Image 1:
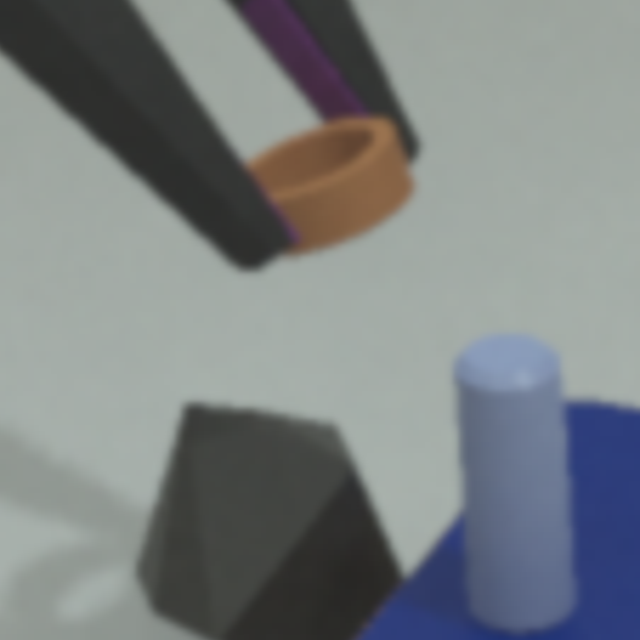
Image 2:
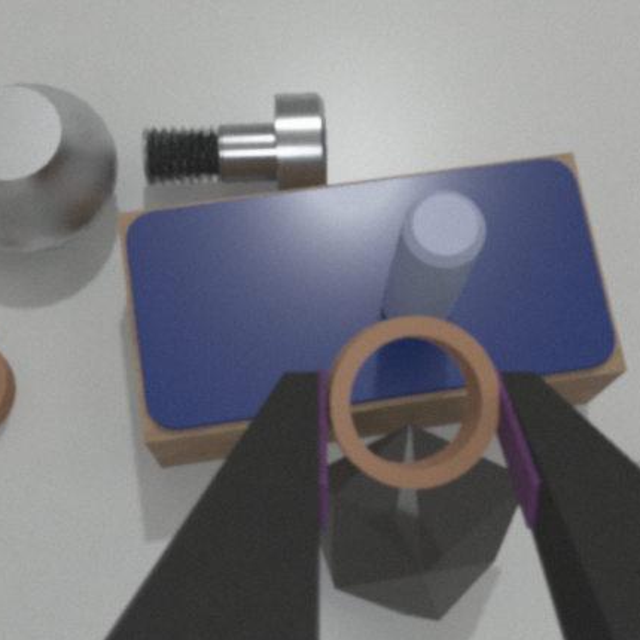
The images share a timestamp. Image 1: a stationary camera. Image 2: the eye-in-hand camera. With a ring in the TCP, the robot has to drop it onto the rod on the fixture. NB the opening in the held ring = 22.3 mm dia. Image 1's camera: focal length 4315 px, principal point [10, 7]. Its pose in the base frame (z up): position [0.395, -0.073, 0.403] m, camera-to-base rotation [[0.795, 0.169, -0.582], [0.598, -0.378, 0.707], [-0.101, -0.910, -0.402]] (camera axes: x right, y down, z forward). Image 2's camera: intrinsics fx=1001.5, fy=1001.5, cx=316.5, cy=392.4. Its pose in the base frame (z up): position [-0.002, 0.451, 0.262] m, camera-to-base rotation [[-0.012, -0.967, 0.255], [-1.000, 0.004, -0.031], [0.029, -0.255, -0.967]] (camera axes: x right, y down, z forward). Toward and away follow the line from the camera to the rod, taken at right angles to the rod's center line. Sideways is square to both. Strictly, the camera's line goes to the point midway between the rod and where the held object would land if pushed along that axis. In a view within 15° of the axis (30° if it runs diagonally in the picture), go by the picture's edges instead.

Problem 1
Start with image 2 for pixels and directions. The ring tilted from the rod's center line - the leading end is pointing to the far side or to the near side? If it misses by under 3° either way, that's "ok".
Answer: far side
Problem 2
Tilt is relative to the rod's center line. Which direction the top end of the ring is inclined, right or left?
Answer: It is inclined to the right.
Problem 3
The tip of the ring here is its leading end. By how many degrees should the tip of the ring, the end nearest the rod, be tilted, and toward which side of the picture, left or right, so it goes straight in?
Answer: 10° to the right
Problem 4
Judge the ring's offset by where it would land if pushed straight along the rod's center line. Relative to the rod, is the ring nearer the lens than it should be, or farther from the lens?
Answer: Nearer
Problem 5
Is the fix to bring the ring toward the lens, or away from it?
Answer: Away from the lens, 39.0 mm.
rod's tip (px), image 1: [506, 353]
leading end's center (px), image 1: [331, 216]
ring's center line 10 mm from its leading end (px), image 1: [309, 160]
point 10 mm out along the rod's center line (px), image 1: [502, 295]
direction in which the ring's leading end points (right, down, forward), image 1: [0.37, 0.89, 0.26]
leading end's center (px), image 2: [404, 399]
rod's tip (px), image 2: [445, 224]
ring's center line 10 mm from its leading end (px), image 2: [416, 402]
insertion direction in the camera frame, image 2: [-0.03, 0.25, 0.97]
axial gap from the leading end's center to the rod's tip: 10.4 mm
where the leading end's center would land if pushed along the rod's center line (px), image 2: [398, 413]
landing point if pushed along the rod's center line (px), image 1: [336, 273]
